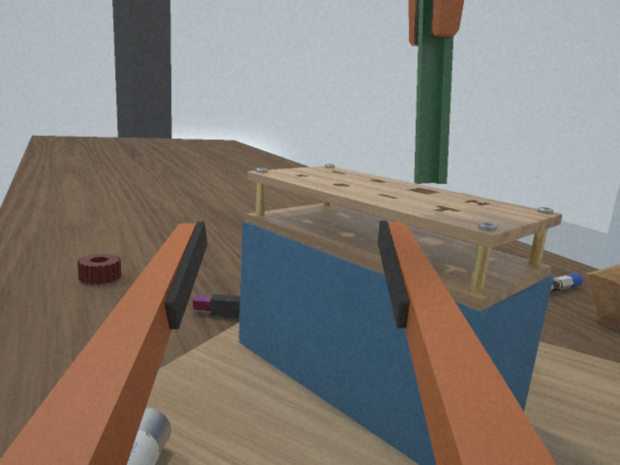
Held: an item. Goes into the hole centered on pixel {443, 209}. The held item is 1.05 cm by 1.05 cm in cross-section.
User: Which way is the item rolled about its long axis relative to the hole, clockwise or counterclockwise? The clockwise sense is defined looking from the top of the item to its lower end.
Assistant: Clockwise

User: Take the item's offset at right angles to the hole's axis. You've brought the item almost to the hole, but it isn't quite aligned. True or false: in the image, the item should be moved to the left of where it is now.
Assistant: False

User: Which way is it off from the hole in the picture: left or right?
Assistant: Left

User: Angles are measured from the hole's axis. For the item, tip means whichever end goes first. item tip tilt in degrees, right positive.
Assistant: 6

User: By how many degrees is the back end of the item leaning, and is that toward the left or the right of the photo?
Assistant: 6°, toward the left.

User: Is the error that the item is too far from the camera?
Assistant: No

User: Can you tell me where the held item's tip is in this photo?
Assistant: [428, 182]

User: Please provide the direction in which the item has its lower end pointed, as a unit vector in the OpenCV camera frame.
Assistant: [0.02, 0.97, 0.24]

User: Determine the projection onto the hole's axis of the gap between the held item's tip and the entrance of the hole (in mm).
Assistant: 12.3

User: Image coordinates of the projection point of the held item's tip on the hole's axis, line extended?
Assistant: [447, 180]

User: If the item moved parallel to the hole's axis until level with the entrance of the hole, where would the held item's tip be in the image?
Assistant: [424, 213]

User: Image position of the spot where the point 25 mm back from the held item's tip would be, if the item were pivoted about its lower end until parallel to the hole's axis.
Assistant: [437, 117]
